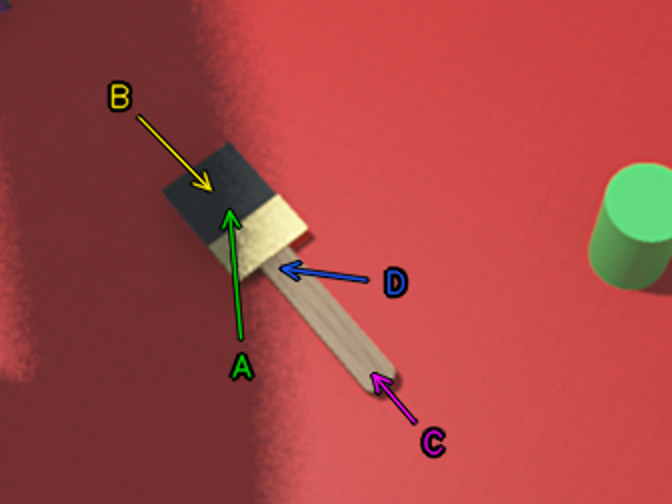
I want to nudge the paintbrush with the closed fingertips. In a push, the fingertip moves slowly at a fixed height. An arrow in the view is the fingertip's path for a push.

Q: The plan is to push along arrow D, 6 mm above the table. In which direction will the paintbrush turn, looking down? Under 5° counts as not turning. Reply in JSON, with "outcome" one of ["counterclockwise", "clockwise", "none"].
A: {"outcome": "clockwise"}

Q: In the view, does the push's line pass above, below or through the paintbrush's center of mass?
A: Below it

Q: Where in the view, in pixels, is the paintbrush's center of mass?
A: (270, 253)

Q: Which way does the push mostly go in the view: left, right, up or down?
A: left

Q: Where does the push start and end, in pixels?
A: From (366, 280) to (282, 268)
